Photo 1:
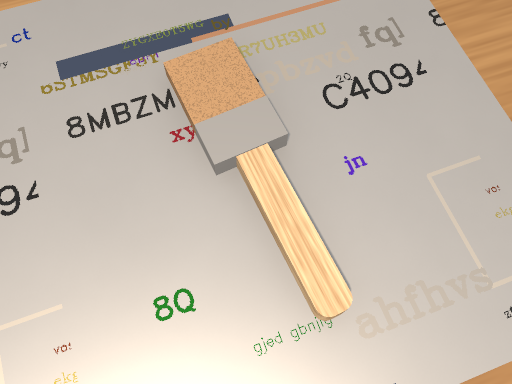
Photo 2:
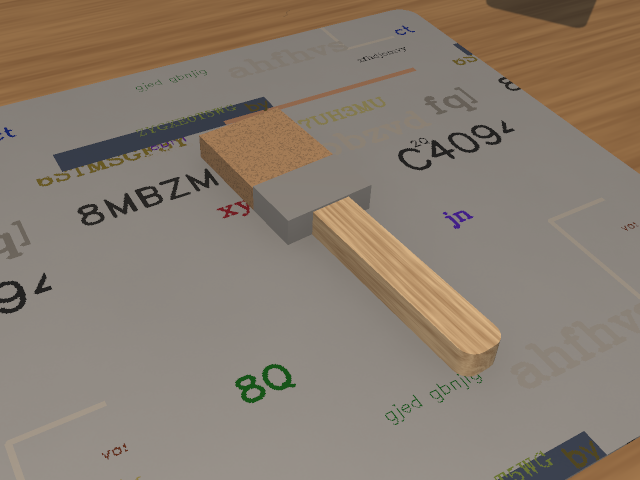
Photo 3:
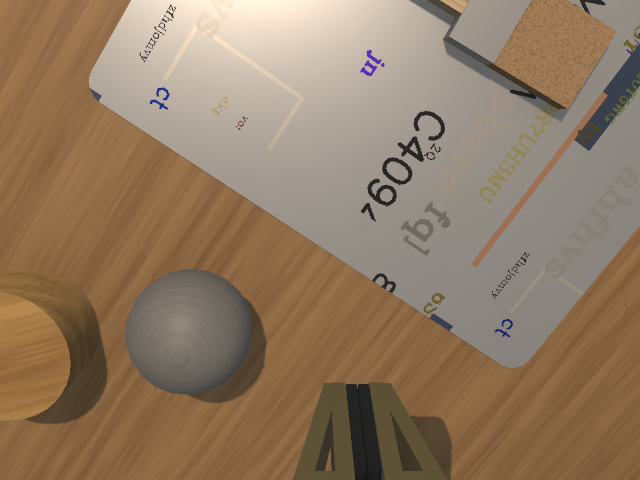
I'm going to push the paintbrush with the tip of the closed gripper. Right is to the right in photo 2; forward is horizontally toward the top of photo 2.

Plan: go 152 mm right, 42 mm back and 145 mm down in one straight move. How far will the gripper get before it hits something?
All the way
